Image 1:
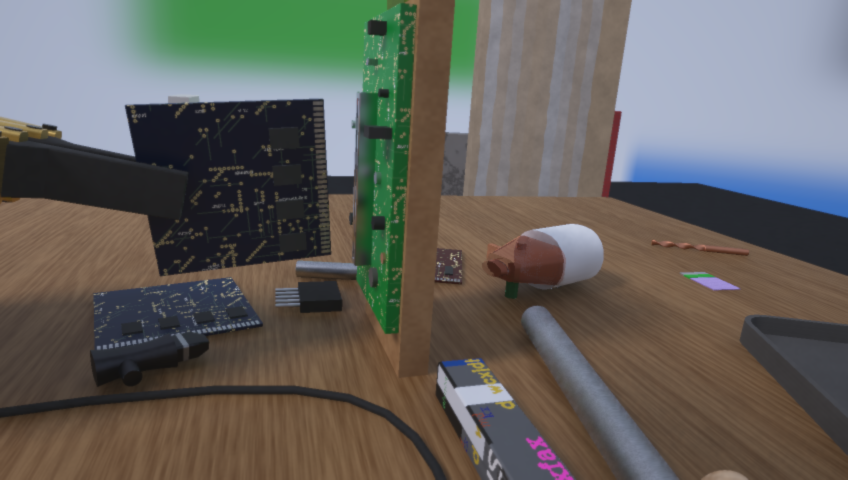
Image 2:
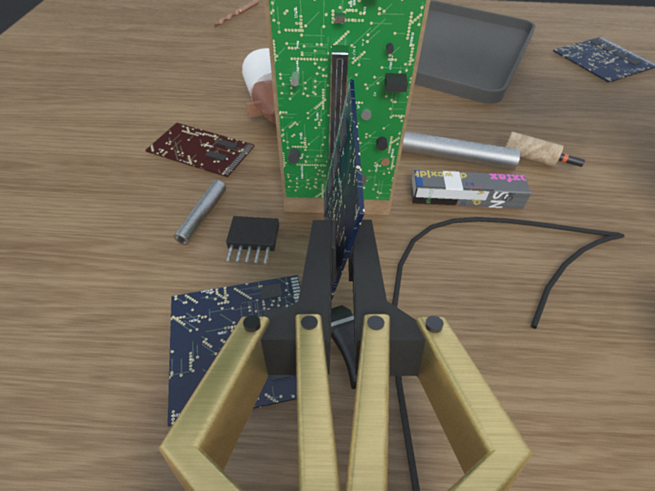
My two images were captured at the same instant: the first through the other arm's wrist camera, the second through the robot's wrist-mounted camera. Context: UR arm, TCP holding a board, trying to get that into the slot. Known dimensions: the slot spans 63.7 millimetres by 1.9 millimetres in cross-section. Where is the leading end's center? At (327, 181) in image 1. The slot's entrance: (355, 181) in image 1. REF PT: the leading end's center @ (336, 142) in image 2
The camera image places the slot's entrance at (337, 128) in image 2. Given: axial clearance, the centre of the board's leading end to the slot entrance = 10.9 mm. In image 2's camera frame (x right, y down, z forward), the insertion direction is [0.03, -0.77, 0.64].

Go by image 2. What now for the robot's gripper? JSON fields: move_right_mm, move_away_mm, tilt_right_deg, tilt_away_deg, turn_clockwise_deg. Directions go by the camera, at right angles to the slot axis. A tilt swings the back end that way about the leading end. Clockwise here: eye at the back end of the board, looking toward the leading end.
{"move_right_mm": 0.0, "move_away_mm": -0.1, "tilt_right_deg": -2, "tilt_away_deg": -5, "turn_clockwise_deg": -8}
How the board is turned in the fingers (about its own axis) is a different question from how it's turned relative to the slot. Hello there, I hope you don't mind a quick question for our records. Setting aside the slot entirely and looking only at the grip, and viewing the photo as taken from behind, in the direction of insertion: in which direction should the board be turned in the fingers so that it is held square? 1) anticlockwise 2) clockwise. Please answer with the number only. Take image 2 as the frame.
1
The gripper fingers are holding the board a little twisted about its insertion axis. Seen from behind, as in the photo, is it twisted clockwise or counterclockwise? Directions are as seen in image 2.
Clockwise
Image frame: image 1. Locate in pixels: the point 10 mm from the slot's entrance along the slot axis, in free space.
(329, 181)
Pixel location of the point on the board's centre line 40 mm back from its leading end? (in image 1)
(218, 190)
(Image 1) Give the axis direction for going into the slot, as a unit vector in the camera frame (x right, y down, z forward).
[0.95, -0.02, 0.30]
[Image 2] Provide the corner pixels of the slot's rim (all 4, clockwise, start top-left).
(337, 61), (342, 61), (337, 179), (333, 179)
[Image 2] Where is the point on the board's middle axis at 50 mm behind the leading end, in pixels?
(340, 235)
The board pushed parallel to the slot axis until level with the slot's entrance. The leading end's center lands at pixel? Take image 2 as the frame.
(337, 128)
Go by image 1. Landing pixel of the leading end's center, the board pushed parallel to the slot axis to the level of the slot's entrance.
(355, 181)
